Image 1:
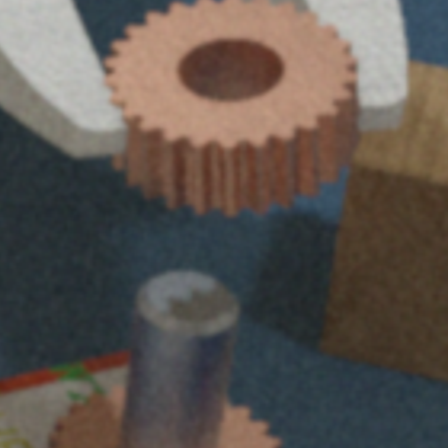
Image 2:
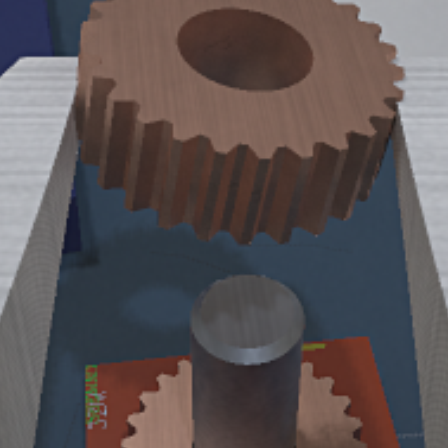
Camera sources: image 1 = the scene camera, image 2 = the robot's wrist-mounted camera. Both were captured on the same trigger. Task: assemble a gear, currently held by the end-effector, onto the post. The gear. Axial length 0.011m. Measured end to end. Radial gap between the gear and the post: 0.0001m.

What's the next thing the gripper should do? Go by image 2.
Swing the gear's back end 9° to the left, pivoting on its leading end. Shift the gear 2.5 mm to the right and 1.6 mm nearer to the camera. Then slide it straight on.
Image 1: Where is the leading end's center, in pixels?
(233, 137)
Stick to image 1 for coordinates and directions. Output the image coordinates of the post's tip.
(188, 296)
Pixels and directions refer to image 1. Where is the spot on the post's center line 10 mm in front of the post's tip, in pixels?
(197, 235)
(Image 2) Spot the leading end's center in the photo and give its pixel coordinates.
(228, 131)
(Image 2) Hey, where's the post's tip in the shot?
(247, 310)
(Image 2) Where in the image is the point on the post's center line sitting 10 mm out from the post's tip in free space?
(249, 251)
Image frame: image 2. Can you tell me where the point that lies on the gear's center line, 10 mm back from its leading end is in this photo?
(244, 55)
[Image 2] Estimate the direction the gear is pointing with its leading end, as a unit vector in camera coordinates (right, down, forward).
[-0.17, 0.81, 0.57]
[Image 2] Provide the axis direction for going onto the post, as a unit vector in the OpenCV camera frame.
[-0.02, 0.82, 0.58]
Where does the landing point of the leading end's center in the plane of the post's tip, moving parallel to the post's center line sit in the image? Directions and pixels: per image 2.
(227, 299)
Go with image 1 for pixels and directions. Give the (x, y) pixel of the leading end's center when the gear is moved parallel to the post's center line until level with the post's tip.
(210, 301)
